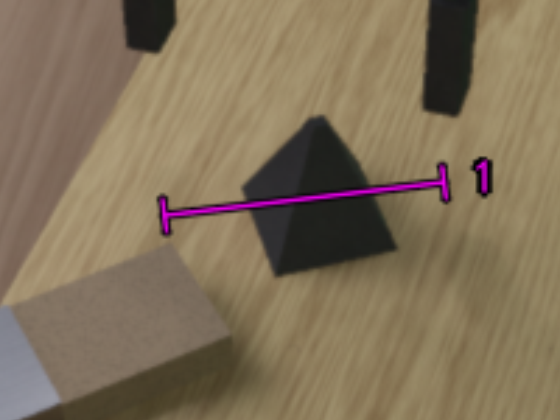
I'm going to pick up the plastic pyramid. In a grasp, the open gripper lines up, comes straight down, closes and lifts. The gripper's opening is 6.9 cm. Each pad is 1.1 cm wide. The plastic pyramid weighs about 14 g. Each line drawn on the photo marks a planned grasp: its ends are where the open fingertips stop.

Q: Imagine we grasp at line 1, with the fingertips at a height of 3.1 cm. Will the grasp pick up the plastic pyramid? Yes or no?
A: No
